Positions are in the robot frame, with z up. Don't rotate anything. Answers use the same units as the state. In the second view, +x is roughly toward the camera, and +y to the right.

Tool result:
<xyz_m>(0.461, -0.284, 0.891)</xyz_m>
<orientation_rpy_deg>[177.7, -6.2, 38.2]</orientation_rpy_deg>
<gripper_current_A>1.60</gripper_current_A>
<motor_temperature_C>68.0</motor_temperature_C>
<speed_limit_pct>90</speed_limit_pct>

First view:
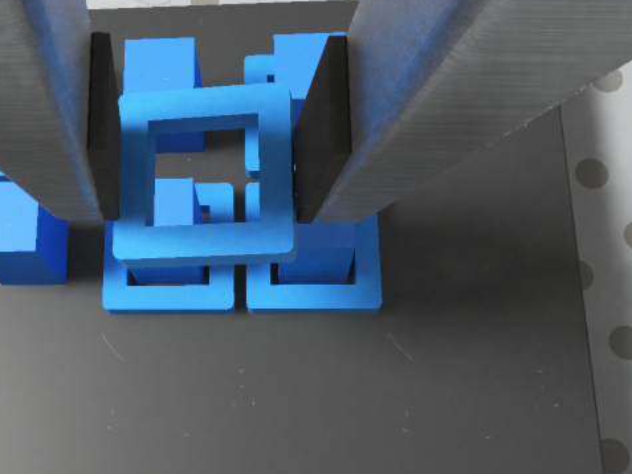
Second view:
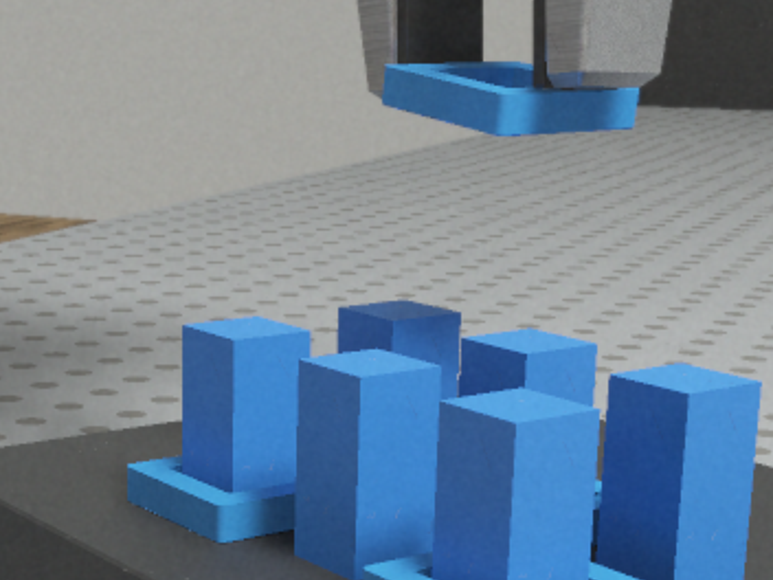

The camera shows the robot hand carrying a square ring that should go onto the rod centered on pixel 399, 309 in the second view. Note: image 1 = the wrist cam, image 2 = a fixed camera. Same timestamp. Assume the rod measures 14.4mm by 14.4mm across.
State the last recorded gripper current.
1.60 A
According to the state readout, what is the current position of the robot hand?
(0.461, -0.284, 0.891)
